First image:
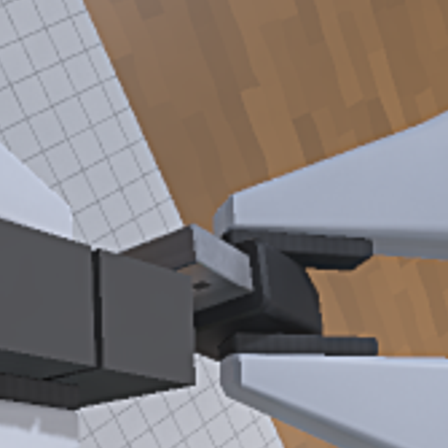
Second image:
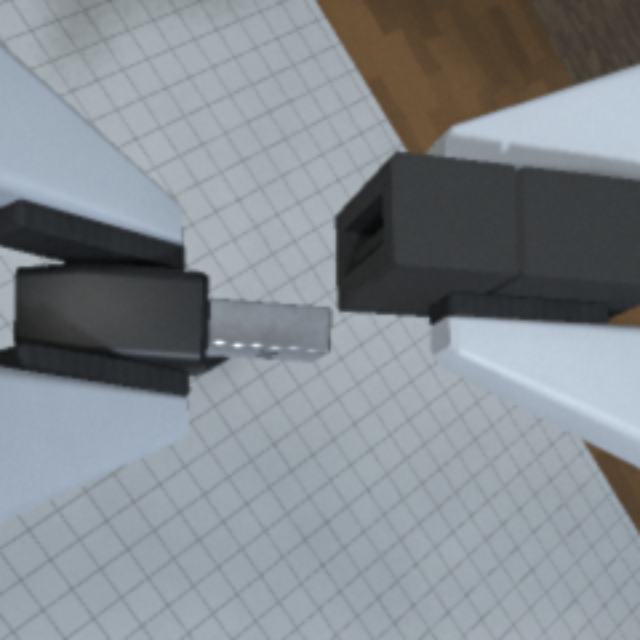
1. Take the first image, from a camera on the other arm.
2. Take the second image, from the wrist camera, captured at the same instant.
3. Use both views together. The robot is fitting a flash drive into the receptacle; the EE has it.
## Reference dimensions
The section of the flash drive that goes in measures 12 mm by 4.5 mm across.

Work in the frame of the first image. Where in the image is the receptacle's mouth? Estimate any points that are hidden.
(131, 346)

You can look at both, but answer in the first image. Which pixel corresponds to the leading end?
(150, 258)

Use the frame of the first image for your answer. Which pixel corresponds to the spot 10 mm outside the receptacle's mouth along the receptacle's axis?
(194, 360)

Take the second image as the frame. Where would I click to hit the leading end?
(323, 336)

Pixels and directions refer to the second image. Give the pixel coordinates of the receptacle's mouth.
(362, 236)

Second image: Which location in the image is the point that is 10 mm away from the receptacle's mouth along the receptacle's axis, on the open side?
(268, 228)

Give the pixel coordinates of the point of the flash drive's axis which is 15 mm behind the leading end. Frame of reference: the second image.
(175, 325)

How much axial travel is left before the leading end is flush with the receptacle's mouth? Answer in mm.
4 mm

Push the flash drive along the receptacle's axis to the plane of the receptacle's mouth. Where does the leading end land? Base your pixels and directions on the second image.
(361, 338)

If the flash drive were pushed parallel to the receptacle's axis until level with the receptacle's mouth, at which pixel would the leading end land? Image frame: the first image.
(122, 250)

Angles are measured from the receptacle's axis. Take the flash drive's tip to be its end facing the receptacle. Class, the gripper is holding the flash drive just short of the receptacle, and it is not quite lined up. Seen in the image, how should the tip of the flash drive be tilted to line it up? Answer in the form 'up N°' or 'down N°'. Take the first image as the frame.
down 6°

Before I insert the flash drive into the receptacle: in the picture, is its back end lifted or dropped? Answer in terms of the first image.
Dropped

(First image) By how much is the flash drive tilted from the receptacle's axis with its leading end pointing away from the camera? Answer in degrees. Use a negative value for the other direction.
-7

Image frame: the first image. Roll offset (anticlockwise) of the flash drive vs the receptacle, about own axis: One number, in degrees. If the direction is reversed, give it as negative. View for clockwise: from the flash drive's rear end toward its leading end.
-8

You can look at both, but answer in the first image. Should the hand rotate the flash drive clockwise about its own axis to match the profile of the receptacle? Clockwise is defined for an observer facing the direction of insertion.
no

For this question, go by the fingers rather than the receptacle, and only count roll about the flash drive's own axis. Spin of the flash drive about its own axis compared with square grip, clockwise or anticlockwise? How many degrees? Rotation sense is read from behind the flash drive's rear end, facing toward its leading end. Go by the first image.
7° clockwise

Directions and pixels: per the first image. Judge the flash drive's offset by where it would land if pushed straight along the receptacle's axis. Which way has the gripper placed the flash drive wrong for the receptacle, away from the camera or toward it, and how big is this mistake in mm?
Away from the camera, 5 mm.

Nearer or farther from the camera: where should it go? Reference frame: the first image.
nearer

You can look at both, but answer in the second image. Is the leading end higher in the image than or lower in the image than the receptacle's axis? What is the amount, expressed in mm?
10 mm lower
